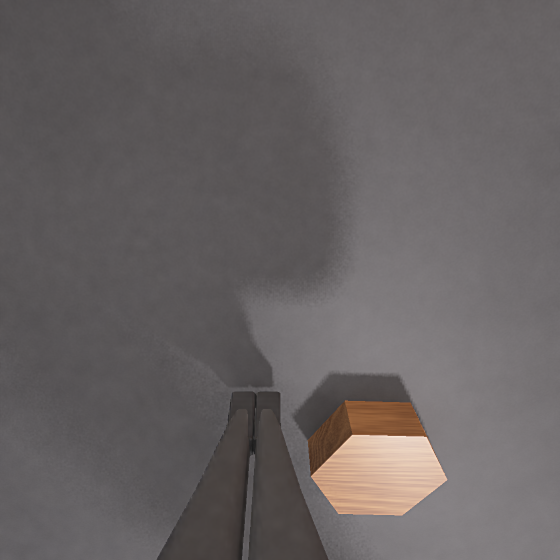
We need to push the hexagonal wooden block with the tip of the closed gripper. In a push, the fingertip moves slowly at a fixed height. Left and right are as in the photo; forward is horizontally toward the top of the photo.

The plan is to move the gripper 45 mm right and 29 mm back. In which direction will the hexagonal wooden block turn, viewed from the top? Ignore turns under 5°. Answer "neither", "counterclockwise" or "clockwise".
neither
